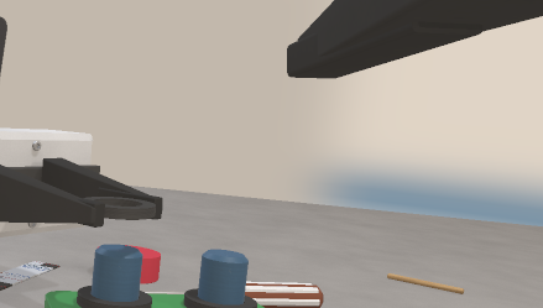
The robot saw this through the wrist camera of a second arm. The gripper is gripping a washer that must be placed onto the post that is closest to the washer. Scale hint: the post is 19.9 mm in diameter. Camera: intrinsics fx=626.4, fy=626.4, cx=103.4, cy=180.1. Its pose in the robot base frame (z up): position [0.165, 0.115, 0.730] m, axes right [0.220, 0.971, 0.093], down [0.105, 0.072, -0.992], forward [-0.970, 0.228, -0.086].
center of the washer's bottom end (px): [117, 213]
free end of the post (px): [119, 248]
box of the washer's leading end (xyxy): [80, 206, 155, 220]
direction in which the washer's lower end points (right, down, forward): [-0.07, 0.99, 0.11]
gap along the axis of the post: 14 mm
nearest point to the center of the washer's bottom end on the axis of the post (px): [122, 214]
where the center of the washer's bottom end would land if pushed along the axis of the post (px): [114, 246]
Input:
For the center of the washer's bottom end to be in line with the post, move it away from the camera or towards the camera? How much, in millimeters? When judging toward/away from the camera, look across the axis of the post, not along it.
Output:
Can't tell exactly from this view: somewhere between 5 mm towards and 7 mm away. I'd look again from closer, or from another side.
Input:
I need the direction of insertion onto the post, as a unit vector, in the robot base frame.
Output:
[0.00, 0.00, -1.00]
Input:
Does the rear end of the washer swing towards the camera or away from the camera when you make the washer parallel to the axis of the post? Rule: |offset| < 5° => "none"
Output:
none
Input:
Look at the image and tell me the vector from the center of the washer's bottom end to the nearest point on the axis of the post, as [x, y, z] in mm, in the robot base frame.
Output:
[2.5, 1.6, 0.0]
